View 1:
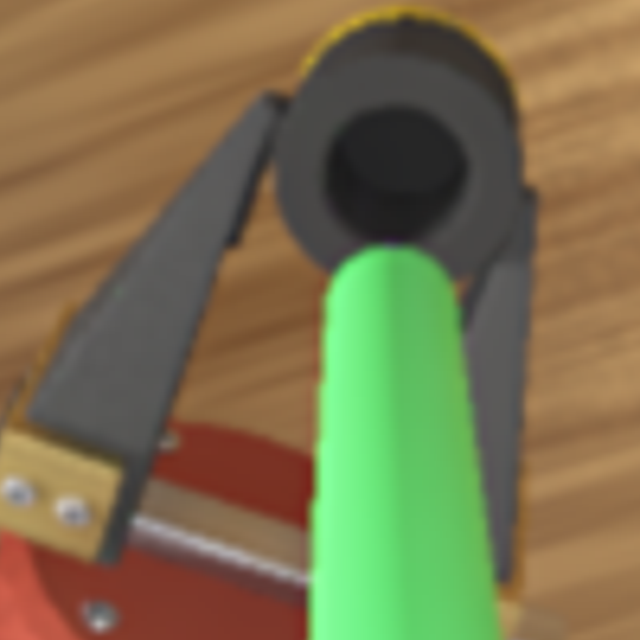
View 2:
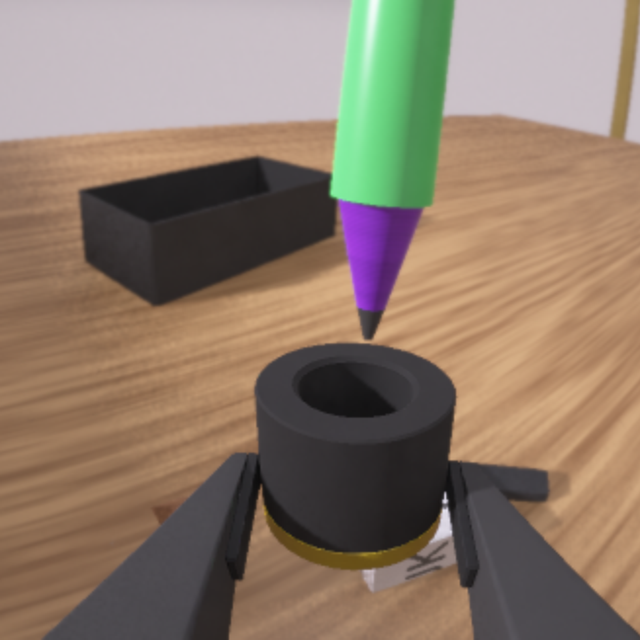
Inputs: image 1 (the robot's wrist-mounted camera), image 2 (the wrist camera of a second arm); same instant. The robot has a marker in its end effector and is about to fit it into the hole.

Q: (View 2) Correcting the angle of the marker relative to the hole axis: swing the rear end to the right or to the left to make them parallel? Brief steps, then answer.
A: Leading end at (367, 339)
30 mm back along its center line: (390, 118)
If it were straight, that would be at (379, 117)
The difference has a component of 11.1 px to the right
At about 7.87 px/mm, that's 11.1 / 7.87 = 1.4 mm
Its rear end leans asin(1.4 / 30) = 3° that way, so its leading end points to the left
Final answer: left
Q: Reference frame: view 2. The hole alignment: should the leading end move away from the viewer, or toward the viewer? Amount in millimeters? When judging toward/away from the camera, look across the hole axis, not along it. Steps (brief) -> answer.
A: View 2: leading end at (367, 339), hole at (355, 383)
View 1: leading end at (390, 248), hole at (398, 178)
Let g be the gap along the axis, d the offset away from view 2's camera, and s the offset to the right in view 2
s ≈ 1.5 mm
In view 2 it looks 6.3 mm out along the axis: 0.87 g + 0.5 d - 0.01 s = 6.3
In view 1 it looks 8.1 mm out along the axis: 0.31 g - 0.93 d + 0.2 s = 8.1
Solving: g = 10.1 mm, d = -5.0 mm
Final answer: 5.0 mm away
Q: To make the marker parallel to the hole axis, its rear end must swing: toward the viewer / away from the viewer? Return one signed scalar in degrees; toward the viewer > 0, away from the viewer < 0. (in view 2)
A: 3
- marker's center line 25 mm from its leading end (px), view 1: (393, 327)
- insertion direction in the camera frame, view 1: [-0.09, -0.28, 0.95]
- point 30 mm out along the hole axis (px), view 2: (364, 189)
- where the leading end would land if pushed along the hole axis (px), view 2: (365, 401)
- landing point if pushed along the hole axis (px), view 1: (394, 220)
